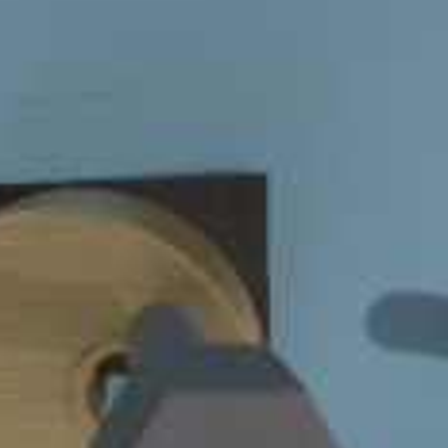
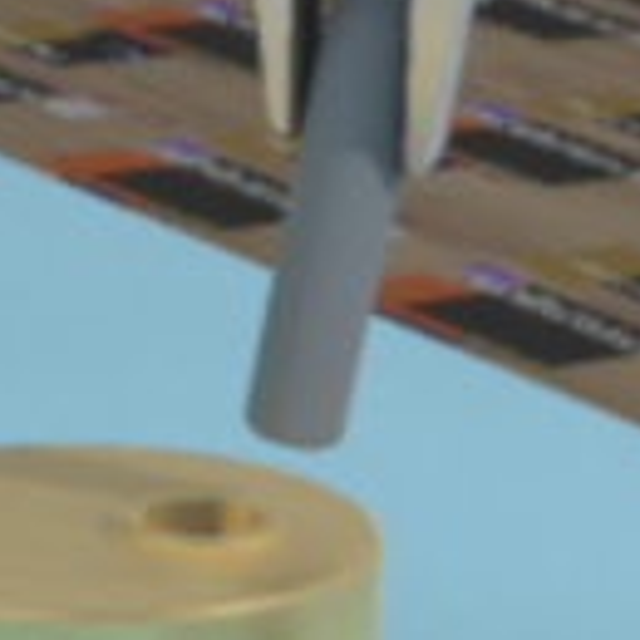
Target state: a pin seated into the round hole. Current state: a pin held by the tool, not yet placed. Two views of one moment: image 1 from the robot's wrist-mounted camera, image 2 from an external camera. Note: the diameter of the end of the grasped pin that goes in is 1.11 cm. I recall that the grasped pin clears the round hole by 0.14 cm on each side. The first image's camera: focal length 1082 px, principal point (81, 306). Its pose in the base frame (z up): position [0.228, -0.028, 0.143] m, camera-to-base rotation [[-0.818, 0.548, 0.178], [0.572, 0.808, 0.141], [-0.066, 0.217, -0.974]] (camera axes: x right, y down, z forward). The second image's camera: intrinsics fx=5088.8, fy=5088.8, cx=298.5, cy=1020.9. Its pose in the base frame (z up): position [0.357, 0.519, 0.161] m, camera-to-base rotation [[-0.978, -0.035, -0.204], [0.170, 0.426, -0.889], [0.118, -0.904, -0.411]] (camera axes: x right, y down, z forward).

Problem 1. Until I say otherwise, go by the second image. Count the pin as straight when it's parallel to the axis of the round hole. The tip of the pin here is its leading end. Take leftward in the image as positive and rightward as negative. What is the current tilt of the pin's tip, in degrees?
10°
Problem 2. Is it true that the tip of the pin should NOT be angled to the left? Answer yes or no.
yes
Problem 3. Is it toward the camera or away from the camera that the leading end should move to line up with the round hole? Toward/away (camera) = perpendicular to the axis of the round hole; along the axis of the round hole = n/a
toward
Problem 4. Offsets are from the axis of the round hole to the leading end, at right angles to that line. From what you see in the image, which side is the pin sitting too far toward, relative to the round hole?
The right
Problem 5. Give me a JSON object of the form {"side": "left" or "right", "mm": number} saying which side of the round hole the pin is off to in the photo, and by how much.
{"side": "right", "mm": 10}
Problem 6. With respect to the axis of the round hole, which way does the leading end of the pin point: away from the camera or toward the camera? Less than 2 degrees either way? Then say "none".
none
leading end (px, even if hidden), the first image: (162, 338)
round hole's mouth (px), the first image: (129, 394)
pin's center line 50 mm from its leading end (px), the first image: (204, 439)
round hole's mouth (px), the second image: (198, 517)
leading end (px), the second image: (291, 434)
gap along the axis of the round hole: 0.007 m
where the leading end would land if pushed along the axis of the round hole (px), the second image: (289, 499)
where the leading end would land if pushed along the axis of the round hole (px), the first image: (167, 326)
